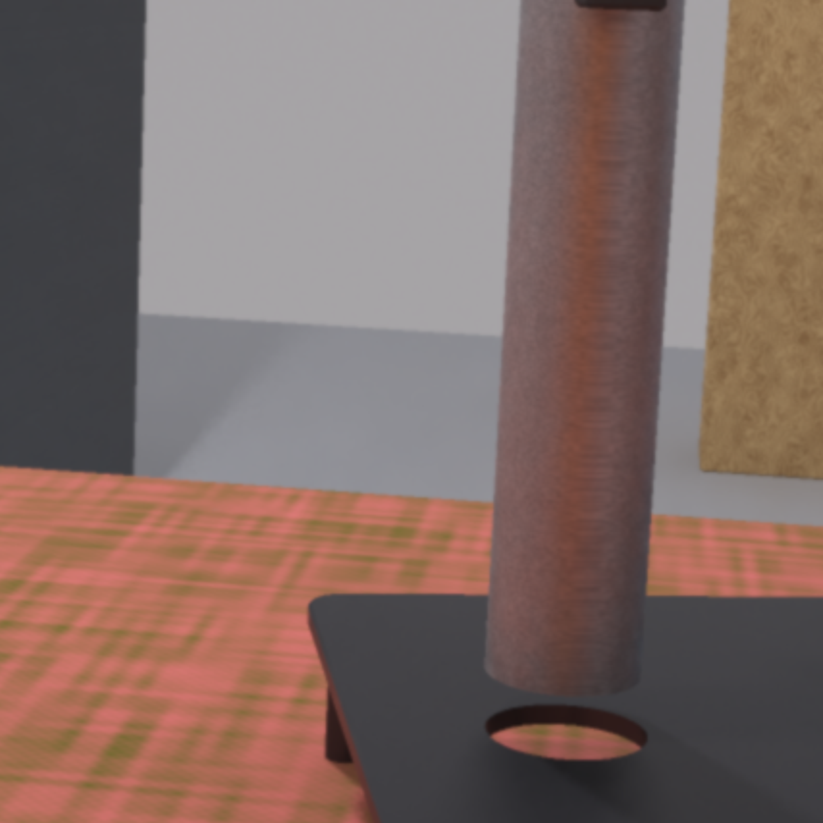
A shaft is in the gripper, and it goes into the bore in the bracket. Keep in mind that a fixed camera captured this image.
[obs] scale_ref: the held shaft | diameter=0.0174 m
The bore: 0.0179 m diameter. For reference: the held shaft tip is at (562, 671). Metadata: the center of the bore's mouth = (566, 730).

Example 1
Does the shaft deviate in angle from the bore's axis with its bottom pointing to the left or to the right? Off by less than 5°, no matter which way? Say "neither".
neither
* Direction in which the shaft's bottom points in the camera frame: [-0.04, 0.99, 0.16]
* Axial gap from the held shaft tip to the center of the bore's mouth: 0.52 cm

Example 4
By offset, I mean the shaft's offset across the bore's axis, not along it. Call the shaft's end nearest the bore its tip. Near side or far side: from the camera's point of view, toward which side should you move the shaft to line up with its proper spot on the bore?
Near side

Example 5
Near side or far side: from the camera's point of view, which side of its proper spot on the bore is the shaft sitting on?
Far side
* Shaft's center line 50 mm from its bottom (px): (589, 225)
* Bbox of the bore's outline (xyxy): [485, 704, 647, 759]
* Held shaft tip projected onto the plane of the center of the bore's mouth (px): (560, 716)

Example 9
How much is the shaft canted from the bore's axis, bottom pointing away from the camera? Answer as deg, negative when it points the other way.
0

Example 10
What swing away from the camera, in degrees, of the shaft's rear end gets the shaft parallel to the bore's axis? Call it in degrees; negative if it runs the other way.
0
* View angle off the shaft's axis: 72°
